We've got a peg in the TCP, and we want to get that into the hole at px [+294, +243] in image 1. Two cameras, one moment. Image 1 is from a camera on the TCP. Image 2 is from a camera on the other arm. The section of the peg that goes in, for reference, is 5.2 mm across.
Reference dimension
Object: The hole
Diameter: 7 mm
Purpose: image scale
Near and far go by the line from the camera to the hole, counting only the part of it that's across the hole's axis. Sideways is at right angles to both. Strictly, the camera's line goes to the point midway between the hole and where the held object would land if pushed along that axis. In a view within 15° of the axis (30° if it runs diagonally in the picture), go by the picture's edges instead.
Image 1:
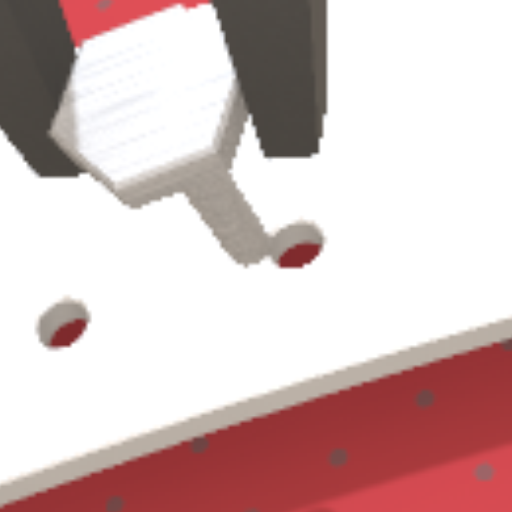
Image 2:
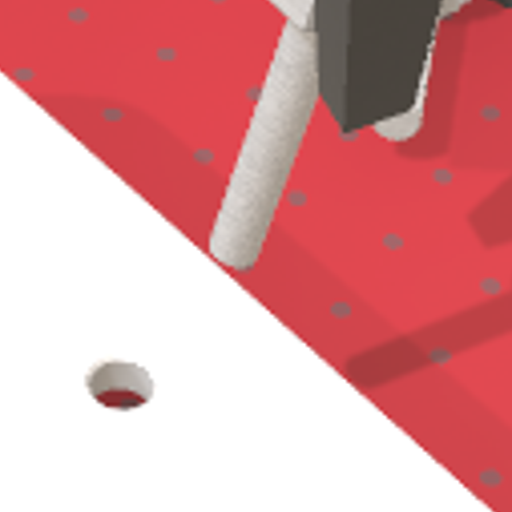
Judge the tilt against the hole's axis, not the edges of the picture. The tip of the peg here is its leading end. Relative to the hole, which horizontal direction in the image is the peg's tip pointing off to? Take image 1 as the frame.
Right
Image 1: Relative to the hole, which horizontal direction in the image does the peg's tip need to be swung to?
Left
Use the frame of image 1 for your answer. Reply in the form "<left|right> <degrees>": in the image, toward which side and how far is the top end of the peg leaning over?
left 5
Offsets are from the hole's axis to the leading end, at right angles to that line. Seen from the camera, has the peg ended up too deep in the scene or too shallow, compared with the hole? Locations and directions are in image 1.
Too shallow
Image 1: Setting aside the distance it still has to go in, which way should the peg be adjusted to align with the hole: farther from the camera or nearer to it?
Farther
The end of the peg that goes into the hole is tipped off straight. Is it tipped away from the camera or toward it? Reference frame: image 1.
away
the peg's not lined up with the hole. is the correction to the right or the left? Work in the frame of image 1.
to the right
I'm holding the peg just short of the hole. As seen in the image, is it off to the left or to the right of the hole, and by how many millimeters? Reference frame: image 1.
To the left, 5.0 mm
